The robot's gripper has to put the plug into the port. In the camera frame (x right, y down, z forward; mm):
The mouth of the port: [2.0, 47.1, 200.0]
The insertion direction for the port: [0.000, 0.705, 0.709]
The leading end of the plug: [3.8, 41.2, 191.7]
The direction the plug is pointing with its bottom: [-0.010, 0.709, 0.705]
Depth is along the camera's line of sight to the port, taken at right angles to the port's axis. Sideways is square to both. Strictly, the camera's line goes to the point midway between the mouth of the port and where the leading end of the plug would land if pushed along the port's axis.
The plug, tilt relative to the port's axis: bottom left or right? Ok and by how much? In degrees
left, 1 degree
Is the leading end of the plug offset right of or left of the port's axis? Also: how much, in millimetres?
right, 1.8 mm
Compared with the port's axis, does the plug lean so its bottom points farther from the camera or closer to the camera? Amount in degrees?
0 degrees
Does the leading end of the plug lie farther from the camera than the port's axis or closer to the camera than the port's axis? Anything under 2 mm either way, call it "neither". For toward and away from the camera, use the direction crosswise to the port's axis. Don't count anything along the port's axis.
neither
